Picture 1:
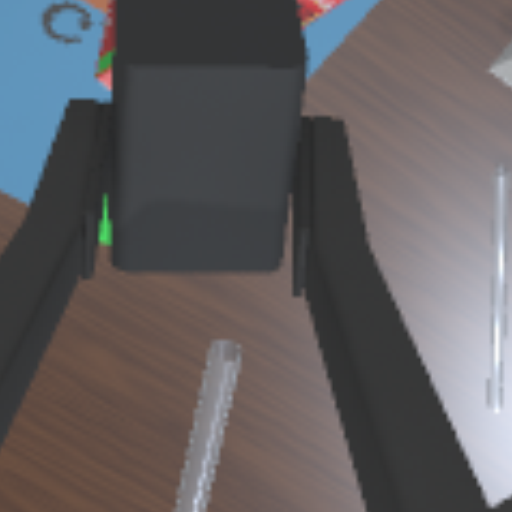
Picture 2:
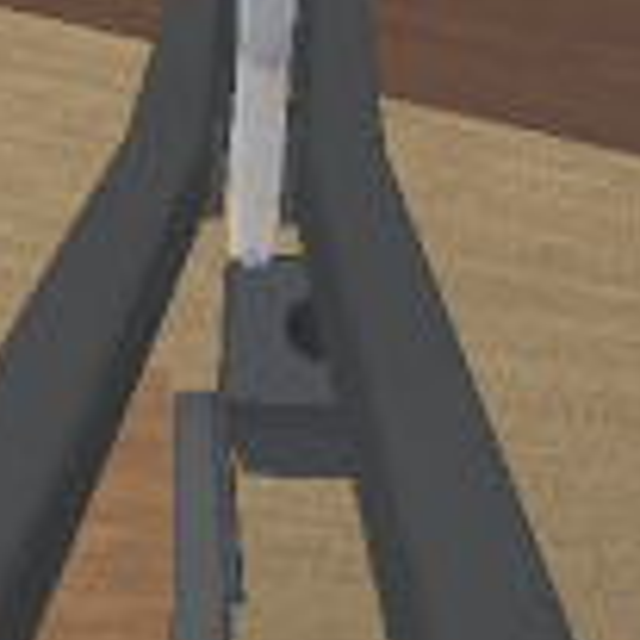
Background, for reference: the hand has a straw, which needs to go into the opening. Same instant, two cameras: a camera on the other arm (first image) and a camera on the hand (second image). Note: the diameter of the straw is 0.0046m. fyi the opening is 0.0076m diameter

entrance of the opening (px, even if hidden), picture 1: (192, 236)
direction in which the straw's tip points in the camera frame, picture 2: [0.01, 0.41, 0.91]
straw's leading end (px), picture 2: (250, 245)
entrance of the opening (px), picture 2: (318, 327)
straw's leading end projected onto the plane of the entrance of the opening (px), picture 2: (263, 315)

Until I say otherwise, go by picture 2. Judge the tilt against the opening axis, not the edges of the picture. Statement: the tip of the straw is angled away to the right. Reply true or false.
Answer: false
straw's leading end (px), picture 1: (226, 350)
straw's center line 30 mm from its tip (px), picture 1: (194, 490)

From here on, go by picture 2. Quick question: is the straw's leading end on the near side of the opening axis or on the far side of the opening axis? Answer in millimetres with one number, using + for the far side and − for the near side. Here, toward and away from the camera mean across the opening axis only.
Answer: +2.4

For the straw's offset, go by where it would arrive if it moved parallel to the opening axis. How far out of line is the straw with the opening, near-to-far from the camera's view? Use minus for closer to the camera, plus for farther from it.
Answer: +2.4 mm
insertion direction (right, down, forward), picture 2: [0.09, 0.43, 0.90]
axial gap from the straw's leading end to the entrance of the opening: 22.2 mm
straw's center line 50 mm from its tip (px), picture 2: (264, 43)
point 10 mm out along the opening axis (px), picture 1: (188, 292)
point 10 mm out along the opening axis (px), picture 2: (314, 297)
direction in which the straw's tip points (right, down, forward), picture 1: [0.13, -0.79, -0.60]

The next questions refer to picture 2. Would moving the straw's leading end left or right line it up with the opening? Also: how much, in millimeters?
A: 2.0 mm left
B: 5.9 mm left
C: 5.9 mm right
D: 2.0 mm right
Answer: C

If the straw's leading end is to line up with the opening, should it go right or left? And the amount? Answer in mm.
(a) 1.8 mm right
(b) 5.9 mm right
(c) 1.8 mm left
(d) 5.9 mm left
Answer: b
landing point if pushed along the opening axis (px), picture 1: (238, 230)

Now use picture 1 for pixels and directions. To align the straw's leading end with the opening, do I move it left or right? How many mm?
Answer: left, 6.0 mm

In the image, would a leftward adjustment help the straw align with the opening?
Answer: Yes
